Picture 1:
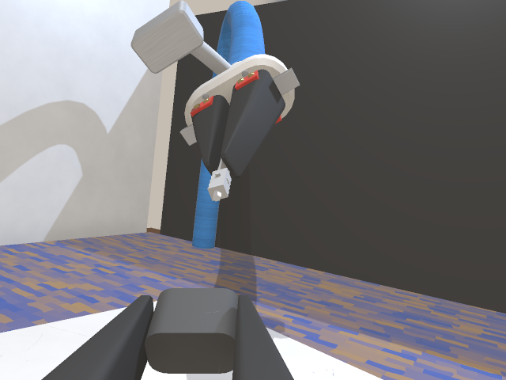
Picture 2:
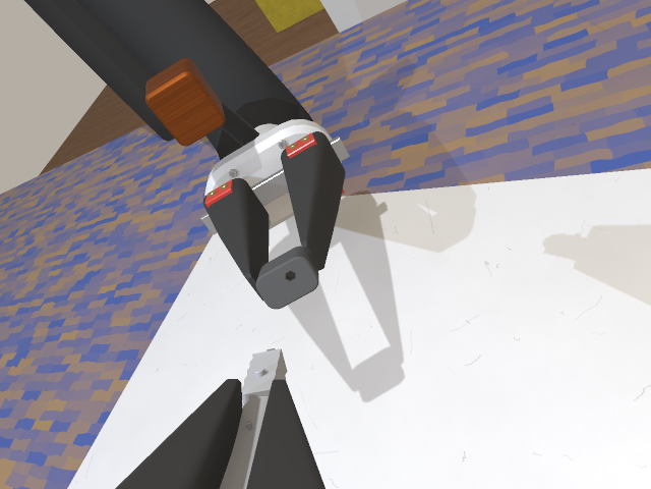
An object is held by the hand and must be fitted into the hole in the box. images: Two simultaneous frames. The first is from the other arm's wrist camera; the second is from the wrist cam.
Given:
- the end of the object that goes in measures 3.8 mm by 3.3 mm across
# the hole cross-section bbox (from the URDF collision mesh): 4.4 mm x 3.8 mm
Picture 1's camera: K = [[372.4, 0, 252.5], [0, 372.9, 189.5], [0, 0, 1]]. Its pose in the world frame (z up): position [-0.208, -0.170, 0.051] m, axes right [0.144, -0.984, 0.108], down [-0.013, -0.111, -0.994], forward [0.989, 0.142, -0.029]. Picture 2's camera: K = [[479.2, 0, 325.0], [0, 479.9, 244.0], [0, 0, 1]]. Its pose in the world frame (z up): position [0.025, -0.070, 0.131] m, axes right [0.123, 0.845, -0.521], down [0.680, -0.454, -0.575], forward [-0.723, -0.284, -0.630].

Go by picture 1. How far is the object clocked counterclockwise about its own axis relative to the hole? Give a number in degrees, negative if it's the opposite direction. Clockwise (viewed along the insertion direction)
-17

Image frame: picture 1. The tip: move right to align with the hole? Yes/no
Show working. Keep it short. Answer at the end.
Tip at x=216, y=198, hole at x=190, y=301
Gap along the axis ≈ 61.0 mm
Pushed straight in, it lands at x=198, y=301
Its miss has a component of 8.4 px right
Scale that way ≈ 3.42 px/mm
Offset = 8.4 / 3.42 = 2.5 mm
Final answer: no

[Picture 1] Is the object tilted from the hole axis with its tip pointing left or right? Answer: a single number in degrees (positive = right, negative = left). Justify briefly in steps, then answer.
Tip at x=216, y=198
30 mm back along its center line: x=223, y=168
If it were straight, that would be at x=221, y=168
The difference has a component of 2.3 px right
At about 1.98 px/mm, that's 2.3 / 1.98 = 1.2 mm
Its back end leans asin(1.2 / 30) = 2° that way, so its tip points left
Final answer: -2
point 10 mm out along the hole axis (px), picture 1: x=194, y=278
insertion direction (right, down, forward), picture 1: [0.00, 0.48, -0.88]
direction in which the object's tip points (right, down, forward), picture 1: [-0.04, 0.48, -0.87]
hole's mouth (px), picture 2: x=290, y=276
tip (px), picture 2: x=272, y=354
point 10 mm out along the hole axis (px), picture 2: x=289, y=285
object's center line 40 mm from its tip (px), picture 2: x=246, y=458
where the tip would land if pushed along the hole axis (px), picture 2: x=285, y=279
